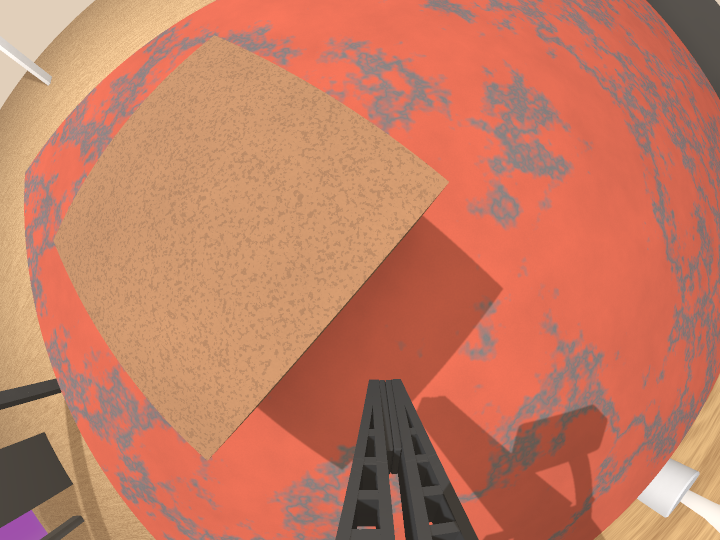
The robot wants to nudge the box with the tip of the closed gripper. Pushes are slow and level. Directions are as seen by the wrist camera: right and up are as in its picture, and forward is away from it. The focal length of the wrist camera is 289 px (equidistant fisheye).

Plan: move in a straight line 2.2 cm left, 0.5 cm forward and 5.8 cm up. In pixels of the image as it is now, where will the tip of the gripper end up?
[329, 245]

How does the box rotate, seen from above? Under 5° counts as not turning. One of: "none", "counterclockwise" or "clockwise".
counterclockwise

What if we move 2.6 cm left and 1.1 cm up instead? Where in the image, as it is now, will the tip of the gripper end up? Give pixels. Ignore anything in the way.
[317, 367]

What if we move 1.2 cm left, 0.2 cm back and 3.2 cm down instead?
[354, 458]
